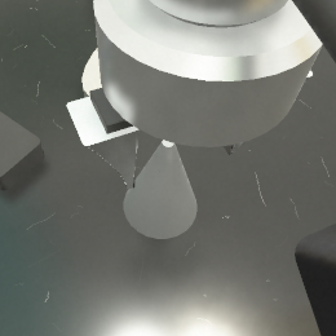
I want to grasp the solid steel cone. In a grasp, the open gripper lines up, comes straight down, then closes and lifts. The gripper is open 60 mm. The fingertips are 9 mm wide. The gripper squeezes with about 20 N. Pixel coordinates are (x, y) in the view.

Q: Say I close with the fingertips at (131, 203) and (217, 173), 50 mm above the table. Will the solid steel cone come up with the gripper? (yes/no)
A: no
